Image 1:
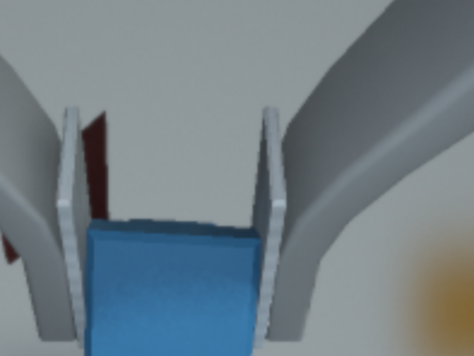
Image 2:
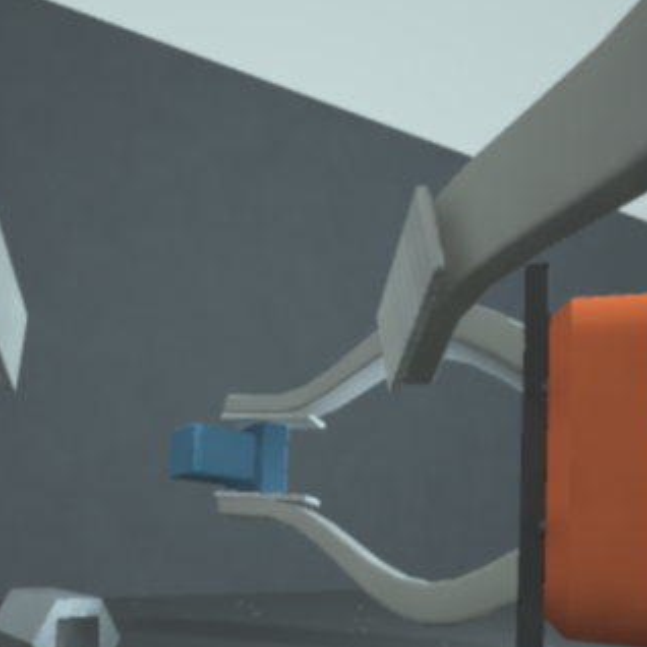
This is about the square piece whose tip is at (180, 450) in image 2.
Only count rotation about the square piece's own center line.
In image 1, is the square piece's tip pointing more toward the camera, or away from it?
Away
